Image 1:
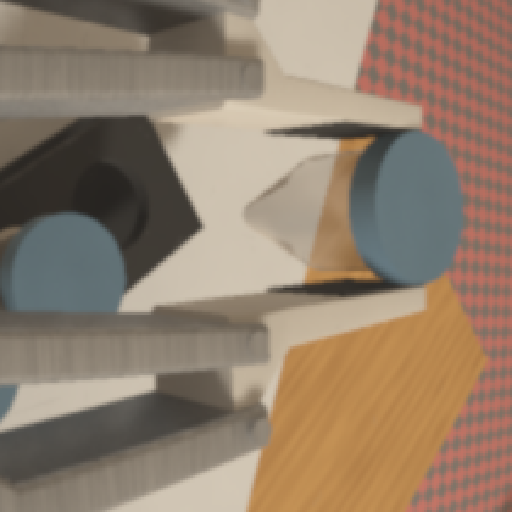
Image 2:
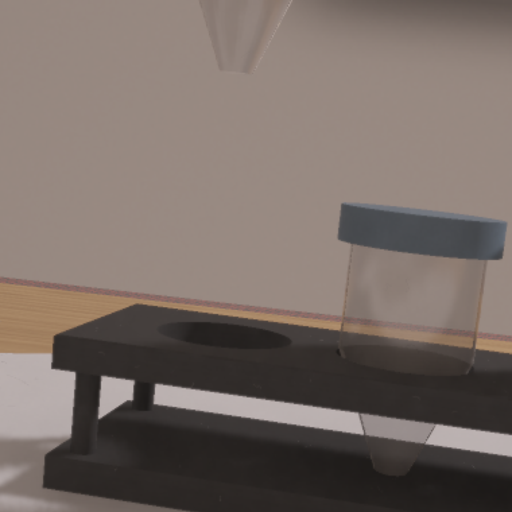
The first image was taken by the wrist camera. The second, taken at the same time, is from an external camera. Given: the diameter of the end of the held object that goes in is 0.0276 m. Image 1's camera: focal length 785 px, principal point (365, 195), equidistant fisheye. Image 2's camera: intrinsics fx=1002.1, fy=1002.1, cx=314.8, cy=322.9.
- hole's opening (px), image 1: (111, 205)
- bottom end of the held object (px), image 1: (252, 216)
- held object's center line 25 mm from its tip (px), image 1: (324, 212)
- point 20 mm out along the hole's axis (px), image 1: (149, 202)
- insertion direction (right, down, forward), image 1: [-0.78, 0.05, 0.63]
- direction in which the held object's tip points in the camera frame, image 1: [-0.78, 0.05, 0.63]
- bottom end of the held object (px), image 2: (236, 73)
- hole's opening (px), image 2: (224, 334)
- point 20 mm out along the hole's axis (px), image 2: (234, 239)
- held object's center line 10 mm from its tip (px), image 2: (240, 23)
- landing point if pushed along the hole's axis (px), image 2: (211, 325)
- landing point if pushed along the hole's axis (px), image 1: (136, 221)

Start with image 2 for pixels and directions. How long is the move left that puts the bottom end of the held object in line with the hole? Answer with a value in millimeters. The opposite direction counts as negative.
-3.0

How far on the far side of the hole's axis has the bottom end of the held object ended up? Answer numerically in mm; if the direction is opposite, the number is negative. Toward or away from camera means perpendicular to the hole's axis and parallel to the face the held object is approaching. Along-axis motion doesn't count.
9.7

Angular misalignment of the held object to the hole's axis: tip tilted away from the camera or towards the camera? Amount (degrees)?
0°

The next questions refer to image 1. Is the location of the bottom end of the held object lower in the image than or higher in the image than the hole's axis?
lower

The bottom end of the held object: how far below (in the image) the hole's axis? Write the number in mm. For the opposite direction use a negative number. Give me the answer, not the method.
5.3
